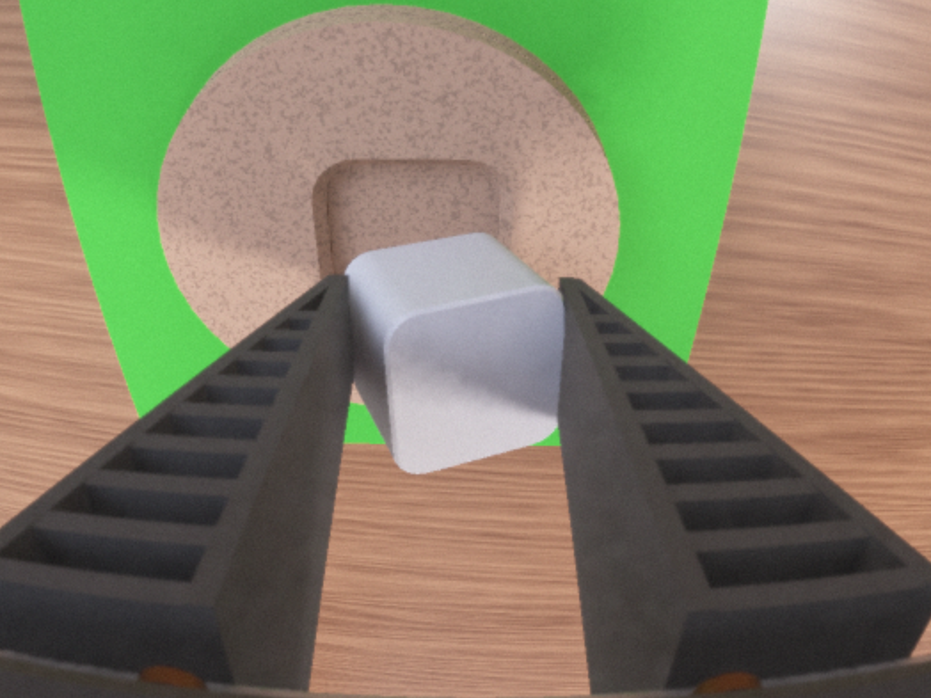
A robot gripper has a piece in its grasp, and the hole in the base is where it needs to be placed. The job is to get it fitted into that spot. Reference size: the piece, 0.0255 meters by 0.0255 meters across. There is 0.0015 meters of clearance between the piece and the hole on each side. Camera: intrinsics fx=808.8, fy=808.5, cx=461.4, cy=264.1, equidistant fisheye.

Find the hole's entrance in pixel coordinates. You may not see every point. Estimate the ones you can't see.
[413, 244]

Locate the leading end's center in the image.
[426, 316]

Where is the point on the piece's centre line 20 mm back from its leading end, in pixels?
[476, 378]

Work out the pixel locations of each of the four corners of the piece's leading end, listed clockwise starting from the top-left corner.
[343, 257], [498, 230], [499, 367], [358, 400]

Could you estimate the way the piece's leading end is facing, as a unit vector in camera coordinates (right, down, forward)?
[-0.37, -0.36, 0.85]

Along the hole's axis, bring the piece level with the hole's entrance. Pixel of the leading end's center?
[429, 262]

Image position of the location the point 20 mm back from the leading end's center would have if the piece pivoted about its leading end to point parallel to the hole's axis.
[422, 412]

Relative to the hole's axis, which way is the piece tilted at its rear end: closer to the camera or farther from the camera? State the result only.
closer

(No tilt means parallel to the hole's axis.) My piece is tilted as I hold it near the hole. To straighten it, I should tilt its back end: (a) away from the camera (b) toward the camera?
a

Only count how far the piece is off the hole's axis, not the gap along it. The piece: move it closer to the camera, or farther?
Closer

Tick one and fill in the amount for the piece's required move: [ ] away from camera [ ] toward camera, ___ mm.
Toward camera, 3.5 mm

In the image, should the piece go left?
Yes

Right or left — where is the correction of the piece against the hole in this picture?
Left

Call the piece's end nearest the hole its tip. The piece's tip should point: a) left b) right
b
